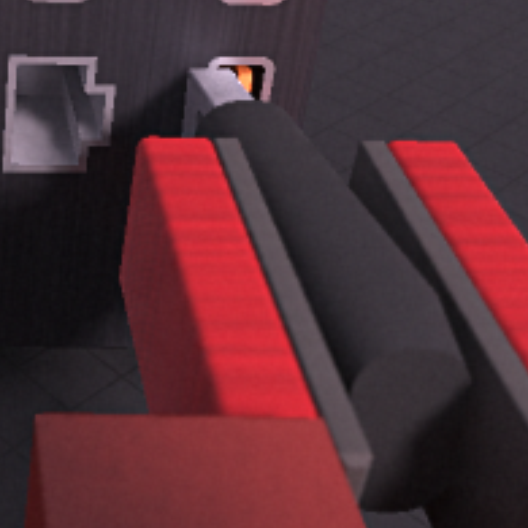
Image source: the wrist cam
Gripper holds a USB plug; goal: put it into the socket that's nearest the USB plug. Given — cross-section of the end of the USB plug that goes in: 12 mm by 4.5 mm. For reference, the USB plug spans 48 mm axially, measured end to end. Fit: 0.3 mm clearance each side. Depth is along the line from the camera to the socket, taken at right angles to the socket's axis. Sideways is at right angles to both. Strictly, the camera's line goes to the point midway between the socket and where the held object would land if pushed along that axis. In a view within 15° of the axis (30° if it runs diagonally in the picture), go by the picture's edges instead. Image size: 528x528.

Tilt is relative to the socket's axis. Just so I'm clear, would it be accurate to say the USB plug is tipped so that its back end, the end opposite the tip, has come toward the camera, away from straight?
Yes
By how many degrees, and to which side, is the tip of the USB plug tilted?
4° to the left
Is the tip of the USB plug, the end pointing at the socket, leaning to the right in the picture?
No
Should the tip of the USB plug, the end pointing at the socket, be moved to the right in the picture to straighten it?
Yes
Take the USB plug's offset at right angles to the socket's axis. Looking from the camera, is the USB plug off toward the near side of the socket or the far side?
Near side
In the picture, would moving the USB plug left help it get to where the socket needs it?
No
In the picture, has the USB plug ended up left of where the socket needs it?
Yes
